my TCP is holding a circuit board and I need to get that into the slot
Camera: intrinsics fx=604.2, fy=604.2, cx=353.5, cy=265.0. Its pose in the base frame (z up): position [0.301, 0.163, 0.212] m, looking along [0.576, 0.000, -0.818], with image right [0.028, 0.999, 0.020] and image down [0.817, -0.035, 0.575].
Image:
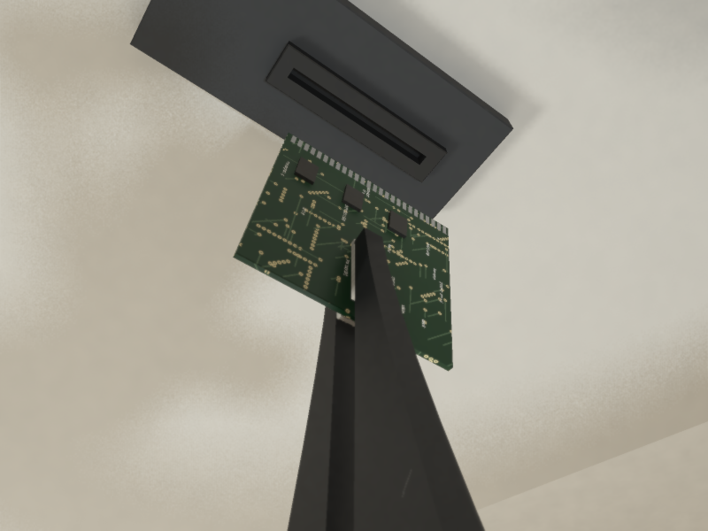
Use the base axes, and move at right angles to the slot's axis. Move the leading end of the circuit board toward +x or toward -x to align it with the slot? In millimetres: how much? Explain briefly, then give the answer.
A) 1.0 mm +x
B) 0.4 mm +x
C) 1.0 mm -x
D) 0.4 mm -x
Move to the right ≈ -1.5 mm, along [-0.06, 1.00, 0.00]
Move further from the camera ≈ -1.1 mm, along [1.00, 0.06, 0.00]
x: -1.5 × -0.06 + -1.1 × 1.0 = -1.0 mm
Final answer: C
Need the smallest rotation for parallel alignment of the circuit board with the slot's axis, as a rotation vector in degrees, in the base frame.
[-7, -2, 0]
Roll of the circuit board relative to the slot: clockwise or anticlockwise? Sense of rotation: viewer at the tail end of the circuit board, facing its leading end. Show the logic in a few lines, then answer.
Across its leading end, its midline runs from (289, 135) to (444, 228)
Matched to the slot, that would run from (292, 131) to (441, 232)
So it's rolled about 3° anticlockwise
Final answer: Anticlockwise
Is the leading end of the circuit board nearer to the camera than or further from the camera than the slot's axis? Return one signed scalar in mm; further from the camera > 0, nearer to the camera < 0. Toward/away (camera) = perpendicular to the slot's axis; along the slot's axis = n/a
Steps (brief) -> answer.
Leading end at (370, 184), slot at (359, 118)
Gap along the axis ≈ 46.3 mm
Pushed straight in, it lands at (364, 121)
Its miss has a component of 3.2 px further from the camera
Scale that way ≈ 2.78 px/mm
Offset = 3.2 / 2.78 = 1.2 mm
Final answer: 1.2
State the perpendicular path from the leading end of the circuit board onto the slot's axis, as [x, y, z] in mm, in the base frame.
[-1.1, -1.5, 0.0]
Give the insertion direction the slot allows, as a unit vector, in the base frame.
[0.00, 0.00, -1.00]
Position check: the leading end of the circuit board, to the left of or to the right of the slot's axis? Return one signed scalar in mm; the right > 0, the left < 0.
1.5
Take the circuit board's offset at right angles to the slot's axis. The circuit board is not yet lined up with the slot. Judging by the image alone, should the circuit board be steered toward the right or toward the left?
Toward the left
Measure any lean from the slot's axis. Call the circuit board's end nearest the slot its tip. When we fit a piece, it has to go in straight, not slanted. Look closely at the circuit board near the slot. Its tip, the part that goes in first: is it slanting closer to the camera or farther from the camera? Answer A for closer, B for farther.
A
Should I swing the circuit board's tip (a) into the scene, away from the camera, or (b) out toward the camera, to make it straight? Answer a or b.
a
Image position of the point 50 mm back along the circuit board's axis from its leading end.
(351, 299)
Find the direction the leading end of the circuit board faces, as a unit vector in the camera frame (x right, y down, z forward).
[0.10, -0.61, 0.79]
